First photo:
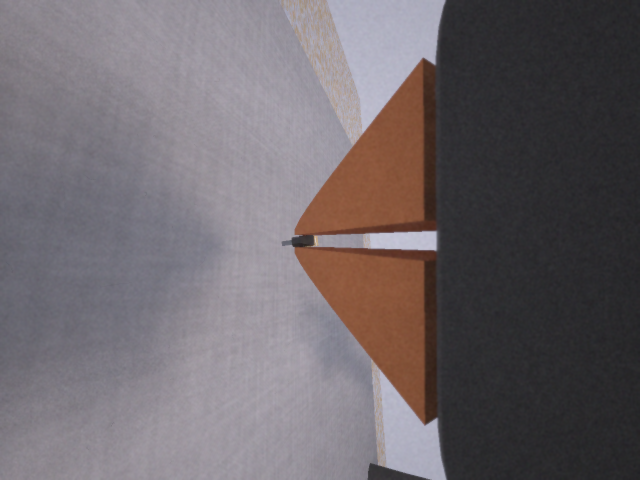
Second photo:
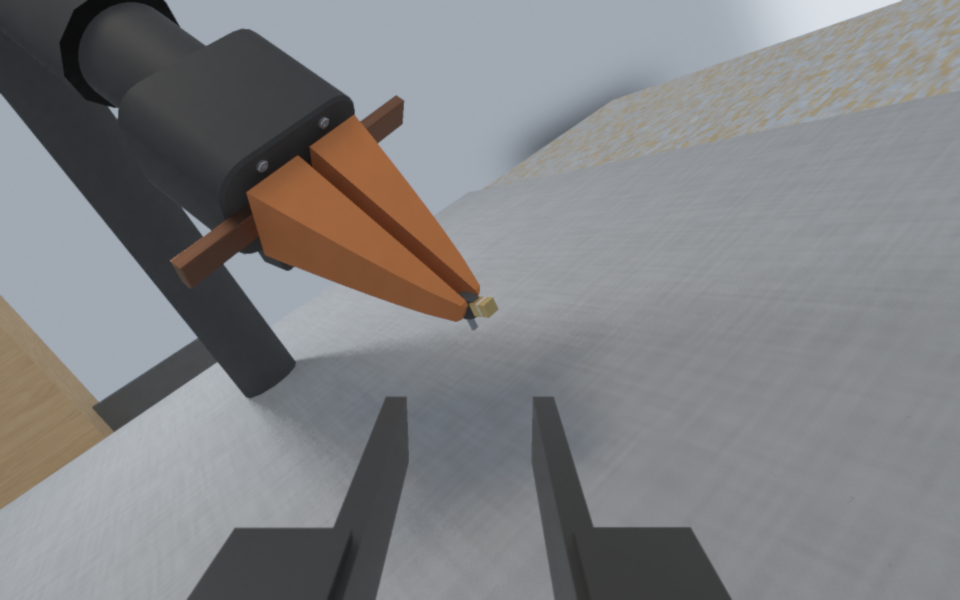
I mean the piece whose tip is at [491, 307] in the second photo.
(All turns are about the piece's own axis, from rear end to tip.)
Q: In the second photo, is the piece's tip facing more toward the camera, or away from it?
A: toward
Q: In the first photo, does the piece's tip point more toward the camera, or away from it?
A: away
